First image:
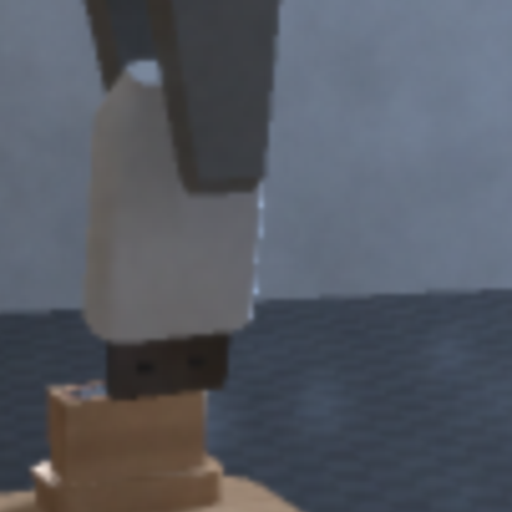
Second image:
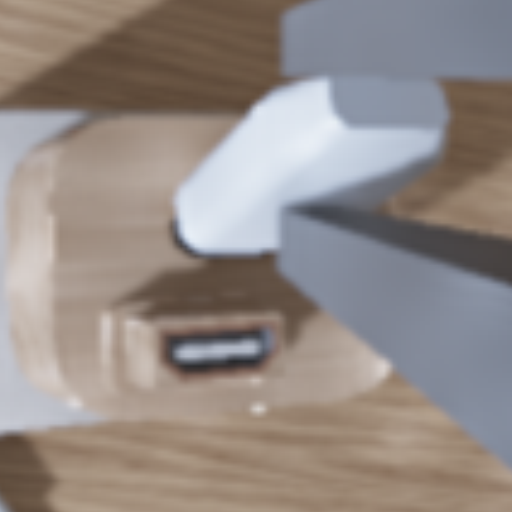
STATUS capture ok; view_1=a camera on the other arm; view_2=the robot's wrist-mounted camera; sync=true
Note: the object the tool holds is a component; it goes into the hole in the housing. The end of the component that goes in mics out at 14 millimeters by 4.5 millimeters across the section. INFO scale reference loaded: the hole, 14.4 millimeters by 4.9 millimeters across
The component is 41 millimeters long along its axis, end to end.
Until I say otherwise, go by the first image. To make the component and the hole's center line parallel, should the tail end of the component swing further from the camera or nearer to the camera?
Further
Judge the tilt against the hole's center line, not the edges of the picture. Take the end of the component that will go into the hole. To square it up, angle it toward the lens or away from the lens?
Toward the lens
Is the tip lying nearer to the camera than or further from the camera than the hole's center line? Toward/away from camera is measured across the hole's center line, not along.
Nearer
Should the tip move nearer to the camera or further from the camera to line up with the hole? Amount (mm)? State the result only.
Further, 13.1 mm
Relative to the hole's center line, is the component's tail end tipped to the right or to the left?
Right
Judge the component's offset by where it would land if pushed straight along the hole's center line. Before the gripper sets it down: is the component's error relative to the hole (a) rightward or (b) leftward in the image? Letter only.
a
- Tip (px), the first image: (162, 386)
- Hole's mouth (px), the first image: (125, 388)
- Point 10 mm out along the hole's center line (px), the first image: (122, 307)
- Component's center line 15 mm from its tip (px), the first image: (170, 273)
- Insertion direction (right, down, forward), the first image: [0.03, 0.99, 0.16]
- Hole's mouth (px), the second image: (220, 351)
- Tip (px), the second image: (224, 240)
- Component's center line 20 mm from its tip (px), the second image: (294, 181)
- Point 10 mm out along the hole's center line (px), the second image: (254, 357)
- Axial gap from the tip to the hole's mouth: 3.2 mm
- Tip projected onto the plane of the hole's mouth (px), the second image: (214, 240)
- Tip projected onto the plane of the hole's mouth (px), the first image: (163, 413)
